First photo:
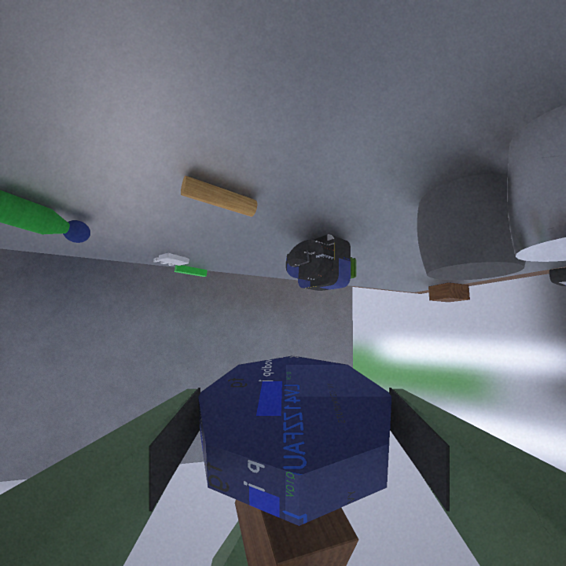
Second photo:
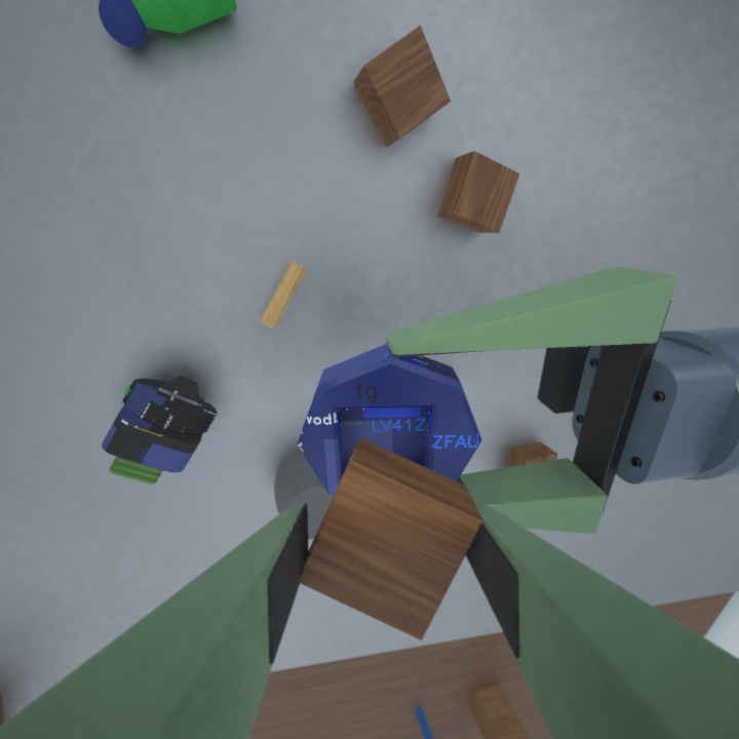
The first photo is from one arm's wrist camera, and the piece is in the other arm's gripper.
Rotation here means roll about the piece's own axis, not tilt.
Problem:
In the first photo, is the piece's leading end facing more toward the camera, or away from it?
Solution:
toward

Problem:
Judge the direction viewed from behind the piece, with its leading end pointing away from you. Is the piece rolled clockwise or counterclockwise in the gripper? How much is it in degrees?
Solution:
clockwise, 25°

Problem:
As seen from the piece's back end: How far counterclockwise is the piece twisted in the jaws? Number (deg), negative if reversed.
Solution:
-25
